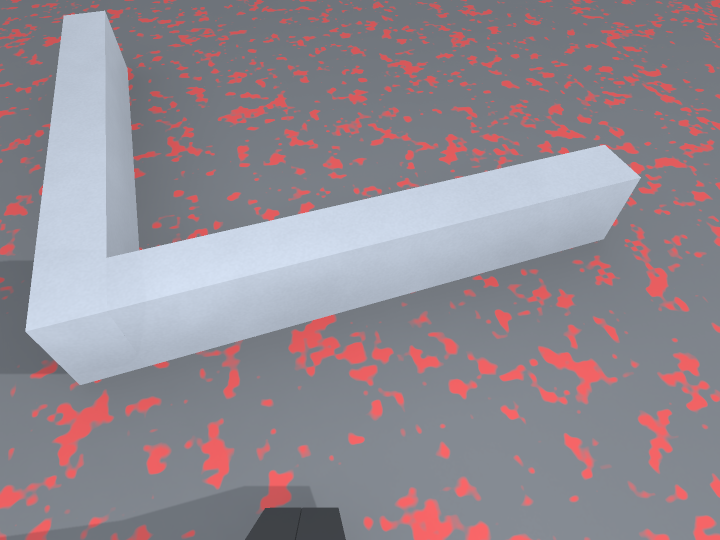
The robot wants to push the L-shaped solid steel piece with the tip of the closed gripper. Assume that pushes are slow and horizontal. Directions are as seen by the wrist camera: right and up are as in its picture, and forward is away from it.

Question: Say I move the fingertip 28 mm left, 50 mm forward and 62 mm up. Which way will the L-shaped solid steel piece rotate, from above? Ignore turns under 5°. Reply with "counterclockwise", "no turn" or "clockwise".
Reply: no turn

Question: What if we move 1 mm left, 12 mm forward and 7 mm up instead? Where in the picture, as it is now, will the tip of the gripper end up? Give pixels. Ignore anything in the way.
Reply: [306, 467]
